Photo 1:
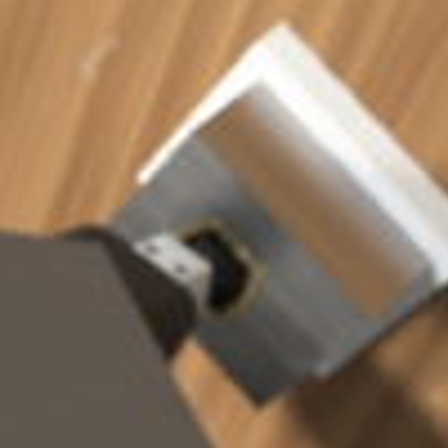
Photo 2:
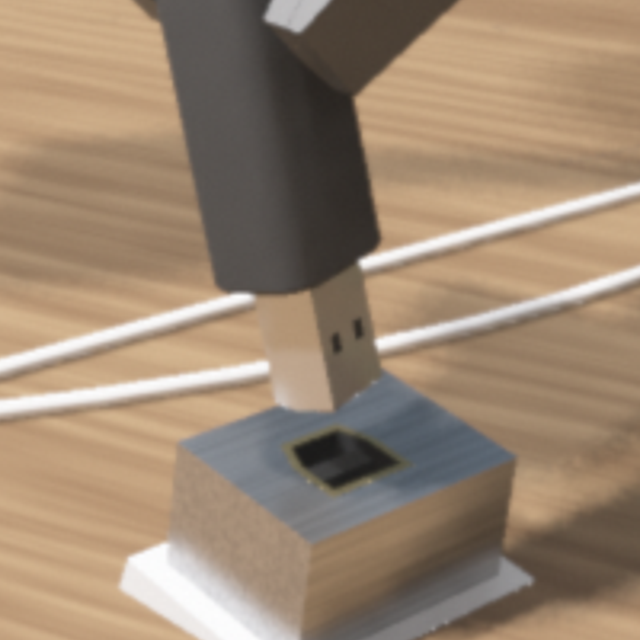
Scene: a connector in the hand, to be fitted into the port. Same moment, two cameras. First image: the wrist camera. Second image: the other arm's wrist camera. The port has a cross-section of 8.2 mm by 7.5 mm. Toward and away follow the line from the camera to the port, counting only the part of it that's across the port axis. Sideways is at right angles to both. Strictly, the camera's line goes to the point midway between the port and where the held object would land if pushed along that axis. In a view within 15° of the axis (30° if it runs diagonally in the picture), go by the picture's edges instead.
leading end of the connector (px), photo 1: (171, 279)
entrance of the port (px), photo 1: (212, 268)
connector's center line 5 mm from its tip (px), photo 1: (150, 289)
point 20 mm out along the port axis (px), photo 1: (100, 364)
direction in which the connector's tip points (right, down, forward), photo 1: [0.53, -0.29, 0.80]
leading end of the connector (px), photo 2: (326, 394)
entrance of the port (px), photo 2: (340, 457)
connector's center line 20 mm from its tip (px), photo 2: (283, 182)
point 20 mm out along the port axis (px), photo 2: (365, 263)
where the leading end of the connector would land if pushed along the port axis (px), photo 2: (318, 457)
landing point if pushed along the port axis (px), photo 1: (206, 249)
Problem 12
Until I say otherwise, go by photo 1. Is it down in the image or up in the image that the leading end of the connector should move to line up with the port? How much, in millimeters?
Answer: 2 mm down
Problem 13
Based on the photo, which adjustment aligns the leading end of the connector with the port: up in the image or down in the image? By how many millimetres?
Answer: 2 mm down
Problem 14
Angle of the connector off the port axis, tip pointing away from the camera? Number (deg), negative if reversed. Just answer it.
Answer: 19
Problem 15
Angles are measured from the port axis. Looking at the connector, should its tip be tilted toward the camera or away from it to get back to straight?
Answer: toward
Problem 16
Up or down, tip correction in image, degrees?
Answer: Up 6°
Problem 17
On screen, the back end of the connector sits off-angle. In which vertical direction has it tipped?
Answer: Up
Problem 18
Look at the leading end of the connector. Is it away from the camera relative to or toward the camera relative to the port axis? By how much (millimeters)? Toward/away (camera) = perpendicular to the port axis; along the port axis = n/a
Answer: 1 mm toward
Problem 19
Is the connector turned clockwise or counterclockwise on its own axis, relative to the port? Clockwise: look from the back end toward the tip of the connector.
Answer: counterclockwise
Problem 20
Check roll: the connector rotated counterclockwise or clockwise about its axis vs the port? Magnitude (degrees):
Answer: 15 degrees counterclockwise
